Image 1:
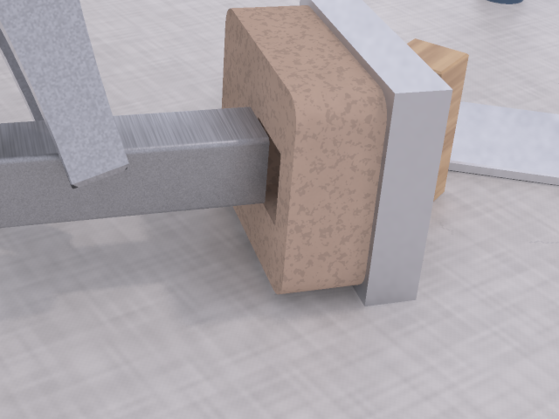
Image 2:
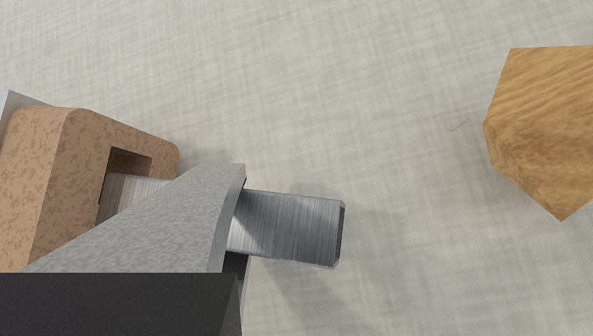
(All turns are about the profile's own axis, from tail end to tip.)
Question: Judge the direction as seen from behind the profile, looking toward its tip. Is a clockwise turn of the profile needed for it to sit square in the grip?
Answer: No
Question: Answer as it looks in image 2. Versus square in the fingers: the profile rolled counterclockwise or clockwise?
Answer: Clockwise
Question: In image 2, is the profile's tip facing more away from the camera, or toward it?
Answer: Away
